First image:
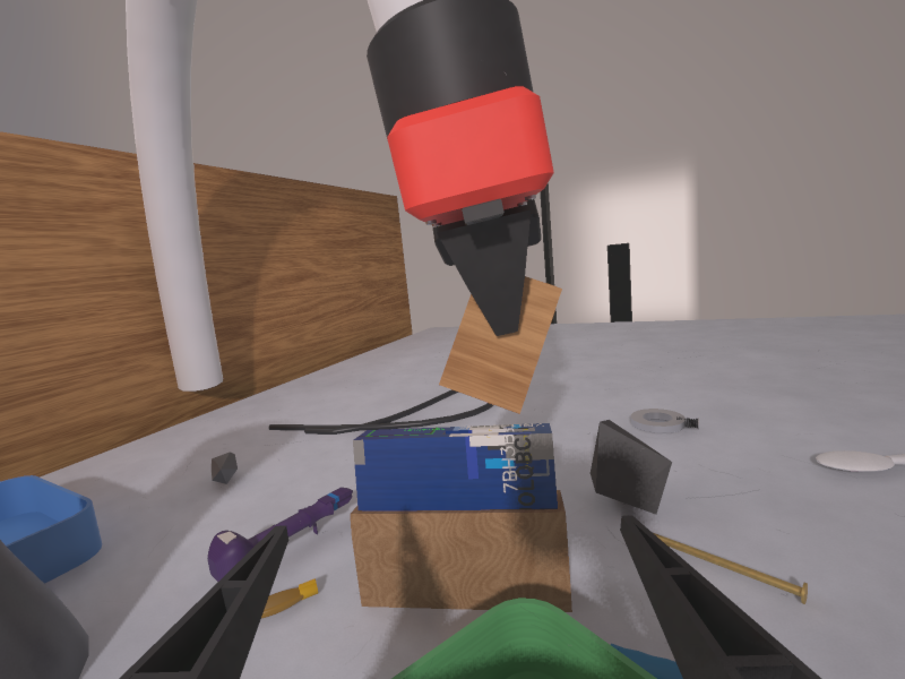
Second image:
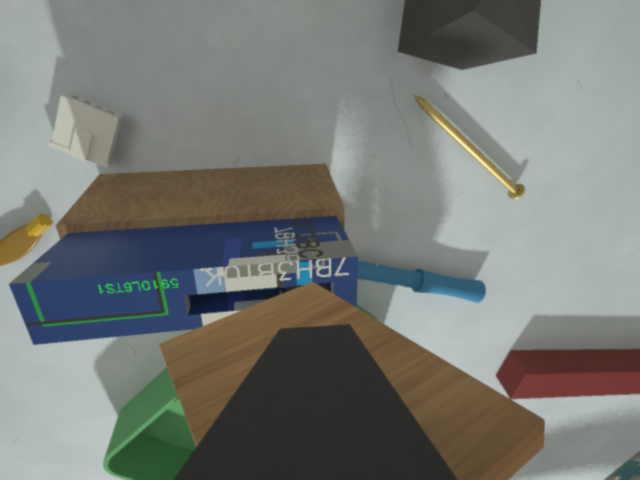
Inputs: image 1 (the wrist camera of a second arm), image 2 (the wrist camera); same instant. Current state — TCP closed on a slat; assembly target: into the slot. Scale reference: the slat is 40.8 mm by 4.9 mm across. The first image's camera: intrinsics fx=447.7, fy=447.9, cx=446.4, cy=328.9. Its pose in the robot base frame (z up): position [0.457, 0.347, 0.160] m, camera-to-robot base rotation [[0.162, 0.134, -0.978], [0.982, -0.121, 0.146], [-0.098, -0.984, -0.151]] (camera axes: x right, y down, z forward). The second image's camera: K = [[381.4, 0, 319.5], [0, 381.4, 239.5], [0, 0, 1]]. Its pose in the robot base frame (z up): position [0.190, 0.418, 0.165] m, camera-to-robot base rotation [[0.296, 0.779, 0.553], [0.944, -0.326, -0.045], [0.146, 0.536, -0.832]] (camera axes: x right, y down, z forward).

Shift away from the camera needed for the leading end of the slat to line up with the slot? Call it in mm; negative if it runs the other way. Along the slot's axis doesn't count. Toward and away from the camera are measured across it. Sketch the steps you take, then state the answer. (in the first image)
The first image: leading end at x=478, y=399, slot at x=488, y=430
The second image: leading end at x=244, y=317, slot at x=261, y=298
Let g be the gap along the axis, d the offset away from the first image's camera, and s the offset to the right in the first image
s ≈ -3.5 mm
In the first image it looks 15.1 mm out along the axis: 0.97 g + 0.23 d = 15.1
In the second image it looks 4.7 mm out along the axis: 0.54 g - 0.83 d - 0.13 s = 4.7
Solving: g = 14.5 mm, d = 4.3 mm
Answer: -4.3

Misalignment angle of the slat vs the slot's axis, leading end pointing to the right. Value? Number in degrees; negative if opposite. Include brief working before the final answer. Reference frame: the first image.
Leading end at x=478, y=399
30 mm back along its center line: x=499, y=340
If it were straight, that would be at x=474, y=336
The difference has a component of 24.9 px to the right
At about 2.08 px/mm, that's 24.9 / 2.08 = 12.0 mm
Its back end leans asin(12.0 / 30) = 24° that way, so its leading end points to the left
Answer: -24

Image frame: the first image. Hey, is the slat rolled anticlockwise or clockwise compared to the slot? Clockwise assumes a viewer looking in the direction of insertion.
anticlockwise

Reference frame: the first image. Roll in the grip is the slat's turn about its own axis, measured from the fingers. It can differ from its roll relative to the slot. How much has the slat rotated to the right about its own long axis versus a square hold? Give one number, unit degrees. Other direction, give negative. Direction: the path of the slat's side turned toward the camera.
-5

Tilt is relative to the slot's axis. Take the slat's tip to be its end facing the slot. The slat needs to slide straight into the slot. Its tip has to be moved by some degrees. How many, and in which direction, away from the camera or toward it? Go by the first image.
7 degrees, away from the camera.

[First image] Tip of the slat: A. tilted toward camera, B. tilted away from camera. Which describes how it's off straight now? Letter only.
A
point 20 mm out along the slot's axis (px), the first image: x=485, y=388
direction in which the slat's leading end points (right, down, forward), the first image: [-0.34, 0.94, -0.08]
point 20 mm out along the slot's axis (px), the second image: x=261, y=343
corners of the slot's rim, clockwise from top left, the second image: x=183, y=295, x=333, y=282, x=333, y=301, x=187, y=315
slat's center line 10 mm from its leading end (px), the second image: x=260, y=334
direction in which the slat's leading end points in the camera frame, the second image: [-0.51, -0.20, 0.83]
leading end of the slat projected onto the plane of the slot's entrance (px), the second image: x=246, y=288
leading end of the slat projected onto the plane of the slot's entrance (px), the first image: x=481, y=429
